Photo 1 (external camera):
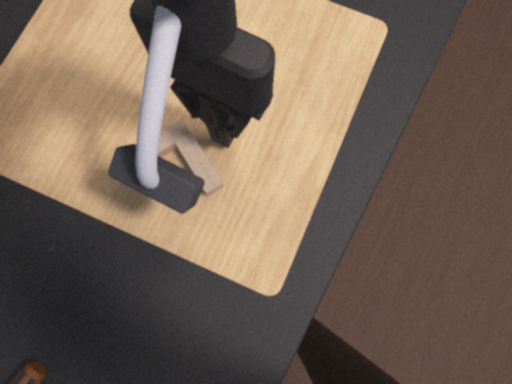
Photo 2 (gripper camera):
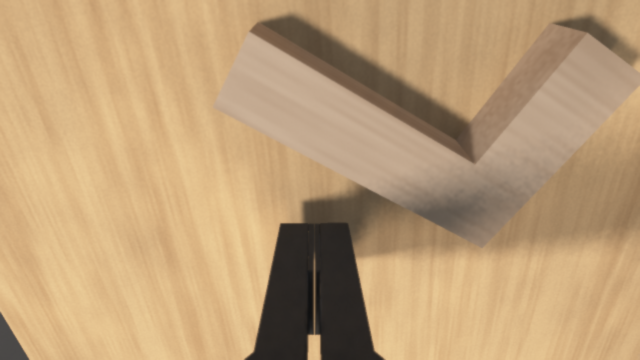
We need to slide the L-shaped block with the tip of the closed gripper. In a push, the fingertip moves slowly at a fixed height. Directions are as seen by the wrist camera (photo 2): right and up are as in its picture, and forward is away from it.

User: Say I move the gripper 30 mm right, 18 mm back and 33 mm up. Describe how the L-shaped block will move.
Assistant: It slides along with almost no turn.

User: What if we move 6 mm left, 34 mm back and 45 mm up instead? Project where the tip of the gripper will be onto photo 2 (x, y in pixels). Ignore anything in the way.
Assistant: [286, 86]

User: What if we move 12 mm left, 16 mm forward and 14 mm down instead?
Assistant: [279, 284]

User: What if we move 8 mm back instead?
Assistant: [313, 259]

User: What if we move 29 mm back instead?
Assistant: [312, 275]

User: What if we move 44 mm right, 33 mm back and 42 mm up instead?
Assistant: [501, 97]
